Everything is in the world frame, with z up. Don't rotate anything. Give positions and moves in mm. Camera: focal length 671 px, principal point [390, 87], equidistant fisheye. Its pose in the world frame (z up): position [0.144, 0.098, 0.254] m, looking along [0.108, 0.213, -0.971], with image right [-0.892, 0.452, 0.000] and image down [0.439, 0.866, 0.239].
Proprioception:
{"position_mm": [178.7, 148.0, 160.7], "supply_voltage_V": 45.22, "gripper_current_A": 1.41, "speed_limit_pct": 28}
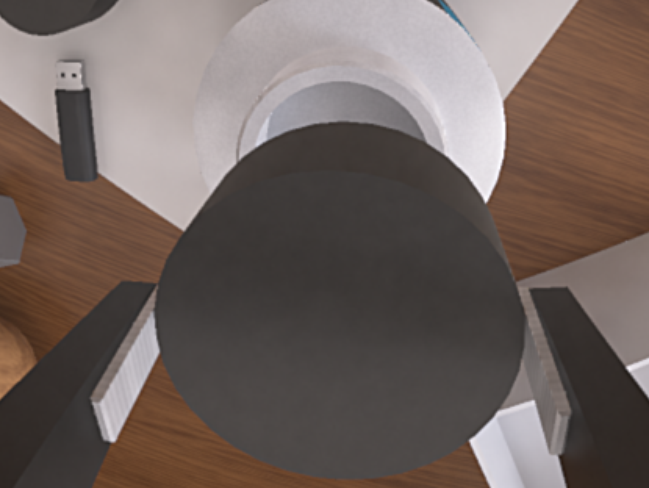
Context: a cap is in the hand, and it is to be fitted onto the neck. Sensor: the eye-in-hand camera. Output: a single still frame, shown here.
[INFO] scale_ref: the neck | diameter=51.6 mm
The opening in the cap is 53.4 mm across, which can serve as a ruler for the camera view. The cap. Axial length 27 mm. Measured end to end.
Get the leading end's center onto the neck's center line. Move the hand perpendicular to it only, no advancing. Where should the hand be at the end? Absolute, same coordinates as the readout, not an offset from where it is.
[179.5, 141.5, 160.7]

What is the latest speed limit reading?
28%

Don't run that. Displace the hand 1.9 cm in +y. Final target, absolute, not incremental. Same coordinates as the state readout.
[178.7, 167.0, 160.7]
